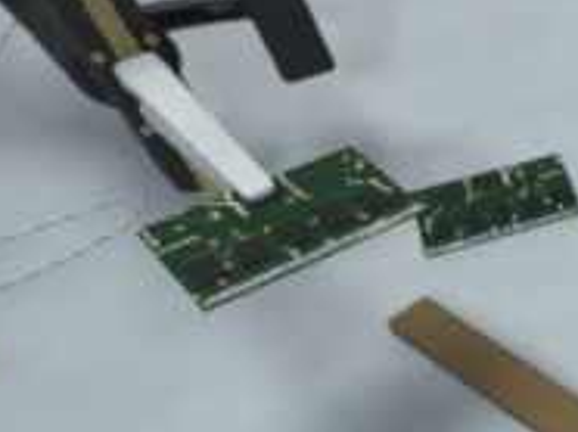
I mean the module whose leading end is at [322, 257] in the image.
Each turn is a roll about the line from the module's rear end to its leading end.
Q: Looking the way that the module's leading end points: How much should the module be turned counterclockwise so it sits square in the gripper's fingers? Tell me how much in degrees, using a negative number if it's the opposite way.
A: -4
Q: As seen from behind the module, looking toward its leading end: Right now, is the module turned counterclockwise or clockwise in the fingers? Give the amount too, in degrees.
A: counterclockwise, 4°
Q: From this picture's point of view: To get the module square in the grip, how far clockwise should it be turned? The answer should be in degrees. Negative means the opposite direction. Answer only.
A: -4
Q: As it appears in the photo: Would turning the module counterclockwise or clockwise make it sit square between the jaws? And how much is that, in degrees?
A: counterclockwise, 4°
